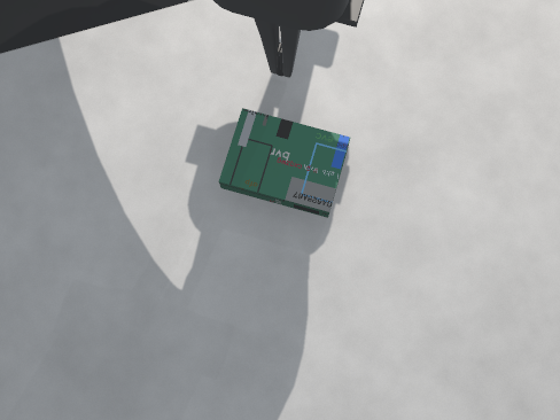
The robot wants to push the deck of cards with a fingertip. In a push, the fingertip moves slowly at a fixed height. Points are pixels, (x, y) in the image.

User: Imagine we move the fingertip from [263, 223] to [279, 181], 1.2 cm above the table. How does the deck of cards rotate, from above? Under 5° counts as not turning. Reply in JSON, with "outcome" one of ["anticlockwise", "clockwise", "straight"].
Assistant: {"outcome": "straight"}

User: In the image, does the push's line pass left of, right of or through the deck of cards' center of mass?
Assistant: Through it
